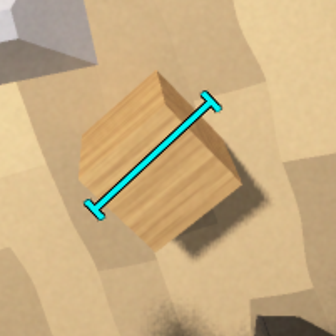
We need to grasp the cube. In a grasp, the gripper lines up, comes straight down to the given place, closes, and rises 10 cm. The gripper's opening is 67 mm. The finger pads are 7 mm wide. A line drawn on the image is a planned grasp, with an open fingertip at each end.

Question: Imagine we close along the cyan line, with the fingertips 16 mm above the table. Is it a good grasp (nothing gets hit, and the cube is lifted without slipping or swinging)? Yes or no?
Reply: Yes
